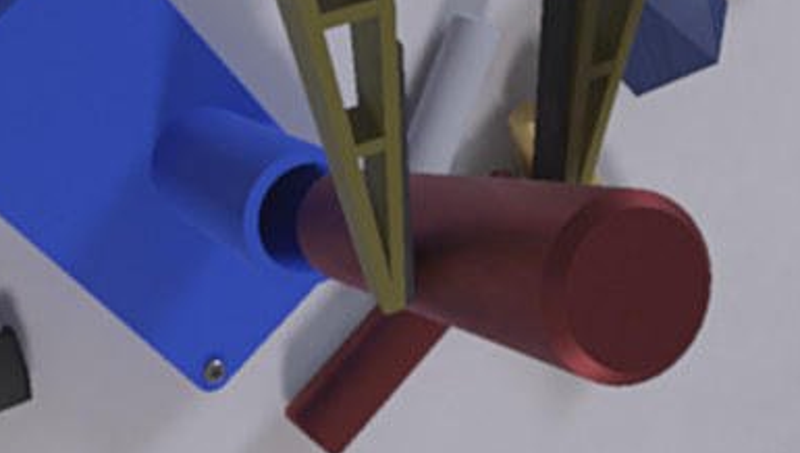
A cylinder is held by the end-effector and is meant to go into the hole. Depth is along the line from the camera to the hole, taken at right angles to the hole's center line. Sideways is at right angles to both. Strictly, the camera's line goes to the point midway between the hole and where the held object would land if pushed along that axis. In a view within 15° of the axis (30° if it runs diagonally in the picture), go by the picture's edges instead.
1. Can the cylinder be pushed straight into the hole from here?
Not yet. Swing the cylinder's back end 4 deg down in the image and 13 deg away from the camera, pivoting on its tip. Move the cylinder 2.2 mm down in the image and 2.3 mm away from the camera. Then push it straight in.

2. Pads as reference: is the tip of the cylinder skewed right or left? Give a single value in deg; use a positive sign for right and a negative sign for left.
0
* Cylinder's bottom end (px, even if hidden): [350, 225]
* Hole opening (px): [309, 218]
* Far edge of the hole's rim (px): [353, 240]
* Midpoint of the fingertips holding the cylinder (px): [473, 265]
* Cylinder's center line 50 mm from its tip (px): [469, 252]
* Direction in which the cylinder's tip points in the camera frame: [-0.37, -0.14, 0.92]
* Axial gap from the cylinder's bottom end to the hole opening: 18.1 mm
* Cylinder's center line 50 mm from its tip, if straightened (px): [519, 308]
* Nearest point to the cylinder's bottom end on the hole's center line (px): [354, 241]
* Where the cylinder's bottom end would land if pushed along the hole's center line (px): [305, 202]
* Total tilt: 13 deg
